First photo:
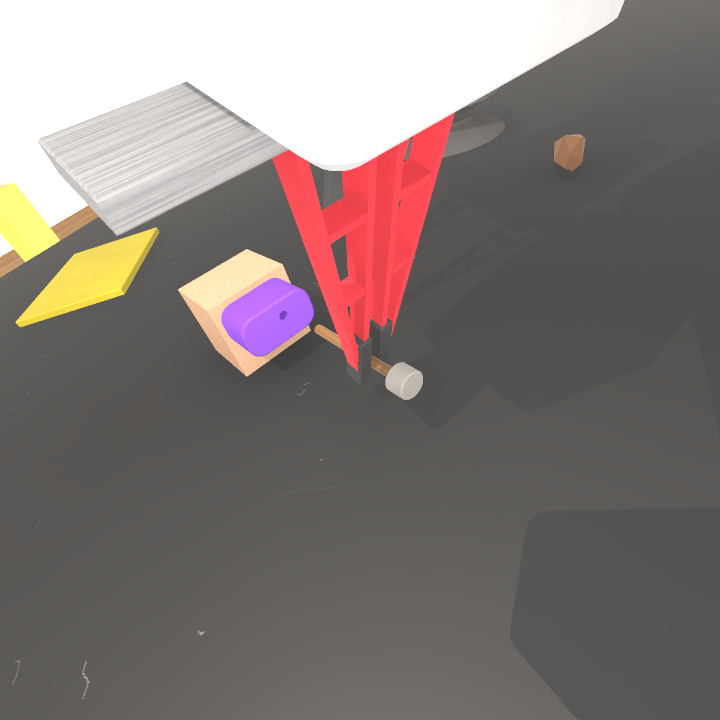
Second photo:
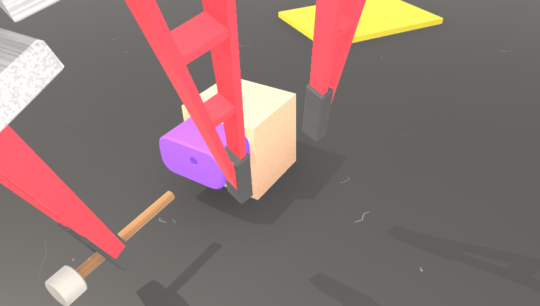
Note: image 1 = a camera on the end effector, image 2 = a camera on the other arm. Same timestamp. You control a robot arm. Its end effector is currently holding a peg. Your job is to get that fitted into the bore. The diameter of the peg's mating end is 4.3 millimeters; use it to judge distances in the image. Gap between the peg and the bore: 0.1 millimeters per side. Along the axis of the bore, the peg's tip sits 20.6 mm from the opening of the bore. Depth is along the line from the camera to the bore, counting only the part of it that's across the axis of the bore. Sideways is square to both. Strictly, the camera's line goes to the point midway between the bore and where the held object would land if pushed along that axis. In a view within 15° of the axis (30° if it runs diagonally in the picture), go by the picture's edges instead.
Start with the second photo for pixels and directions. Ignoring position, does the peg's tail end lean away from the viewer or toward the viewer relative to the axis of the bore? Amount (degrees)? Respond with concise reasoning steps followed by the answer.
If it were straight, the peg would be seen about 60° from end-on
It's seen about 62° from end-on
Its tail end leans 62 - 60 = 2° away from the viewer, so its tip points toward the viewer
=> Away, 2°
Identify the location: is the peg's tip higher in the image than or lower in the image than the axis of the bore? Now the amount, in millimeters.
Lower, 5.2 mm
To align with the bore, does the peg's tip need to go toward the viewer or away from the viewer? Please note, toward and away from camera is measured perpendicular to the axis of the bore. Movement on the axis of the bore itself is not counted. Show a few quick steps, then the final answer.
The second photo: tip at (171, 194), bore at (193, 161)
The first photo: tip at (318, 329), bore at (283, 315)
Let g be the gap along the axis, d the offset away from the second photo's camera, and s the offset downward in the second photo
s ≈ 5.2 mm
In the second photo it looks 16.3 mm out along the axis: 0.83 g + 0.56 d - 0.01 s = 16.3
In the first photo it looks -2.6 mm across the axis (down is positive): 0.96 d - 0.27 s = -2.6
Solving: g = 20.5 mm, d = -1.2 mm
=> Away
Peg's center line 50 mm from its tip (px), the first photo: (397, 377)
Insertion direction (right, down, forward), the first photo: [-0.64, -0.37, 0.67]
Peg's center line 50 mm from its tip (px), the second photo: (74, 278)
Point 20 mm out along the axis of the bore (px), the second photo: (162, 185)
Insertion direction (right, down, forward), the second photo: [0.54, -0.50, 0.68]
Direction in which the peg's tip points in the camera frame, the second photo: [0.54, -0.53, 0.65]
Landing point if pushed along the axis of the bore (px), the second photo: (201, 169)
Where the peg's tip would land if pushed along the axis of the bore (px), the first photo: (293, 315)
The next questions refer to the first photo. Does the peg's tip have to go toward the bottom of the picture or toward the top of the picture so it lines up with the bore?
Down
